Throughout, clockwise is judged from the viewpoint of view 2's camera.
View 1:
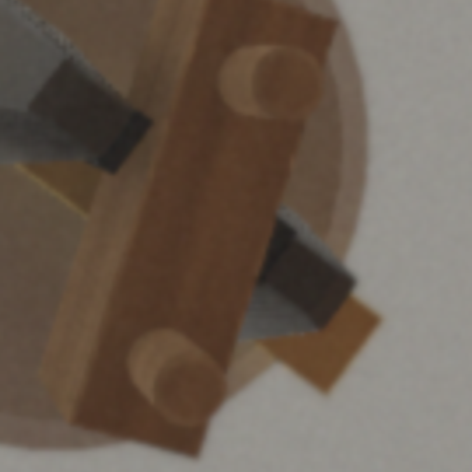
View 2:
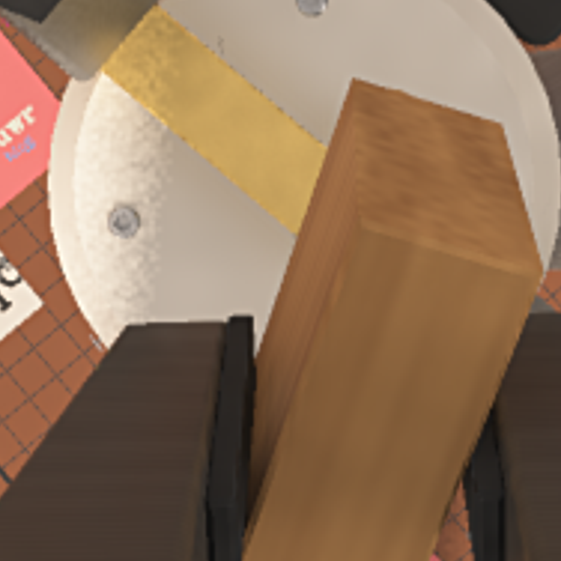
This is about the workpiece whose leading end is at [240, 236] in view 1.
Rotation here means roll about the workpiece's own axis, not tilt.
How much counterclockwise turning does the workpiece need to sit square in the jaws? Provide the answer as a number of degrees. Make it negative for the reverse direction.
20
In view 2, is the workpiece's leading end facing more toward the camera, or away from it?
Away
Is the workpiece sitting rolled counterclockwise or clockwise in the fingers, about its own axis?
Clockwise
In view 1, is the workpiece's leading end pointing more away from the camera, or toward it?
Toward
